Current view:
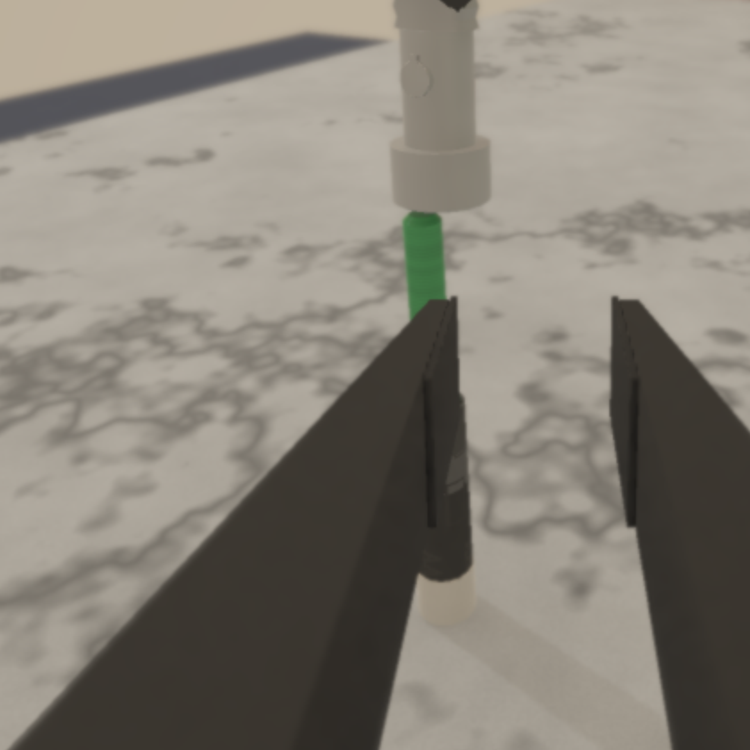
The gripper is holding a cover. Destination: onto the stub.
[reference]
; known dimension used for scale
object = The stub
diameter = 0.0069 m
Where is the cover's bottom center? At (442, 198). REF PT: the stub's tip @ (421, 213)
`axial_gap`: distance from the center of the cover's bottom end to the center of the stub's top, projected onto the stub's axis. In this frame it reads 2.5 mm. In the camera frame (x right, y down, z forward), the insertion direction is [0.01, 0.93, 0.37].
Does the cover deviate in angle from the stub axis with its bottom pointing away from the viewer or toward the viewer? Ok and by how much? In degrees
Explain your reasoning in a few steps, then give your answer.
If it were straight, the cover would be seen about 70° from end-on
It's seen about 73° from end-on
Its top leans 73 - 70 = 3° away from the viewer, so its bottom points toward the viewer
Answer: 3° toward
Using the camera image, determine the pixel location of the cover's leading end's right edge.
(491, 196)
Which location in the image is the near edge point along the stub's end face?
(421, 217)
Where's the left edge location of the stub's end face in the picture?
(408, 213)
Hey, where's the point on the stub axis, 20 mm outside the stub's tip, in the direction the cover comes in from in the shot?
(414, 99)
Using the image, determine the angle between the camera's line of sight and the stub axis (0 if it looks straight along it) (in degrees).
69
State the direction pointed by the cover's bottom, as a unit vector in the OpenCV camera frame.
[0.00, 0.95, 0.31]
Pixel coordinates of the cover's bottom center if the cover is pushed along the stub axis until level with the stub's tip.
(442, 212)
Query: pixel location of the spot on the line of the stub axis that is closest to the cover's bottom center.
(420, 199)
